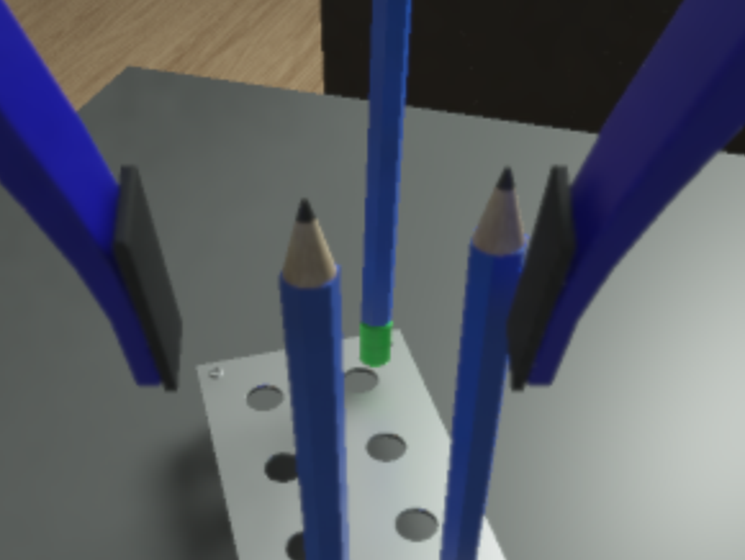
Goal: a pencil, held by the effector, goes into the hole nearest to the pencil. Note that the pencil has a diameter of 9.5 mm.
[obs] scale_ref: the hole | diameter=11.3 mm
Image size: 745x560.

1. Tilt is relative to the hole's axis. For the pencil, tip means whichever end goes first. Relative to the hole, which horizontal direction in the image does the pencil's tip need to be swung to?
Right
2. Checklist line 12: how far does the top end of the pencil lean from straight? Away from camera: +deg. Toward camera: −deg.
13°
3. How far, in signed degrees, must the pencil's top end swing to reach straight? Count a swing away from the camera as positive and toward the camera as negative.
-13°
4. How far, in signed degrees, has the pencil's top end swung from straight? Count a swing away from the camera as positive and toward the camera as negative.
+13°
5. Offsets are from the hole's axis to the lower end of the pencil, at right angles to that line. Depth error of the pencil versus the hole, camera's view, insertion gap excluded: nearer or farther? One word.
farther
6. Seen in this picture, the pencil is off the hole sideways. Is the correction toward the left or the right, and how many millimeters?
Toward the left, 4.5 mm
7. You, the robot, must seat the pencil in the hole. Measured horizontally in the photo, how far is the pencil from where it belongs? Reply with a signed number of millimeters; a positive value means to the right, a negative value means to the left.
+4.5 mm
